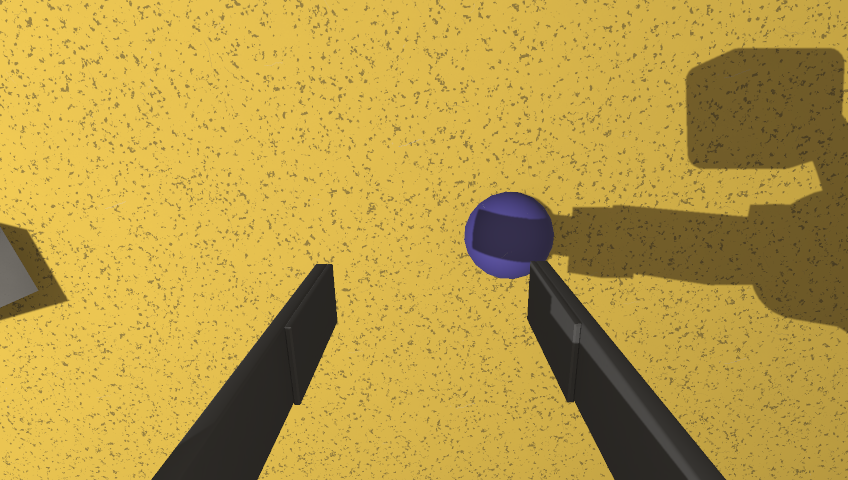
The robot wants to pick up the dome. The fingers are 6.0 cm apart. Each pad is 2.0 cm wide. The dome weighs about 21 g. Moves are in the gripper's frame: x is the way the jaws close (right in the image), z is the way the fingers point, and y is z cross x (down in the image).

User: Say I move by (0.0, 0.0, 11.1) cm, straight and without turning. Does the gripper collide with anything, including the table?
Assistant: Yes.
